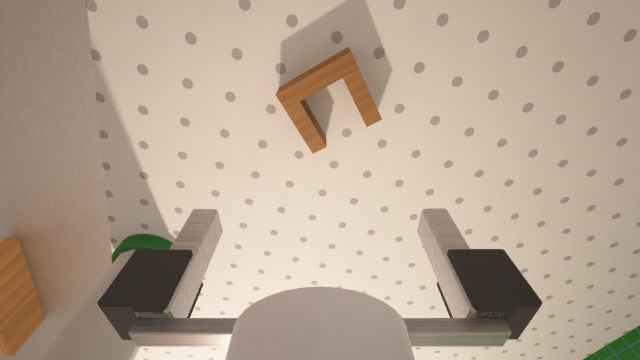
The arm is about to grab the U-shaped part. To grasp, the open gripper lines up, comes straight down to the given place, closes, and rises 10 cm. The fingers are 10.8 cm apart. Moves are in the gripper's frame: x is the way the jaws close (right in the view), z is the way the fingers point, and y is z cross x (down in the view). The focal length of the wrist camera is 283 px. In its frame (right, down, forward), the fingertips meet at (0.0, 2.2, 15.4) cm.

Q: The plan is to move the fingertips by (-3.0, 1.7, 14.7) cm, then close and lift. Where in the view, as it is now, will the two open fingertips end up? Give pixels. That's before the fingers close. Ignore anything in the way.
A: (237, 137) and (343, 137)

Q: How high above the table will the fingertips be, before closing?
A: 0.7 cm

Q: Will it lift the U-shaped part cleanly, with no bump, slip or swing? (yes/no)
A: yes
